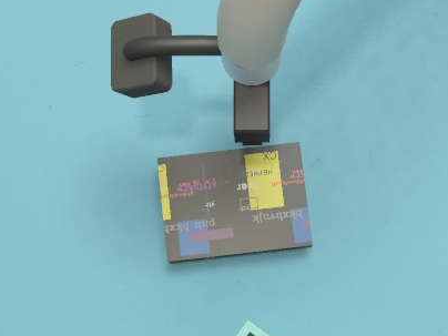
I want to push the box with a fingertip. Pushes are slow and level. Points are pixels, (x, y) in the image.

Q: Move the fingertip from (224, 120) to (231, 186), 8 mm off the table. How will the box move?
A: It slides along with almost no turn.
